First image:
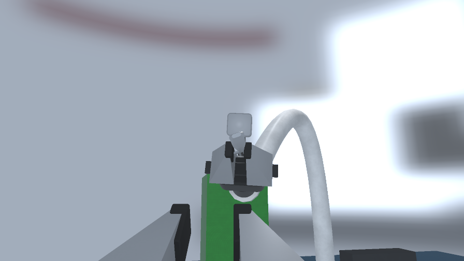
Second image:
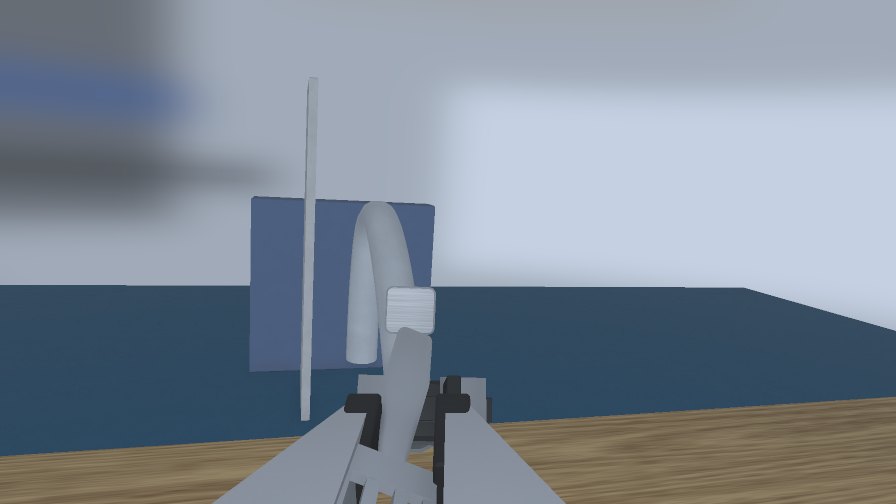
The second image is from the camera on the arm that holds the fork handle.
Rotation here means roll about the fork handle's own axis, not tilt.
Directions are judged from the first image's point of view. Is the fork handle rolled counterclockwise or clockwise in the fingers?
counterclockwise
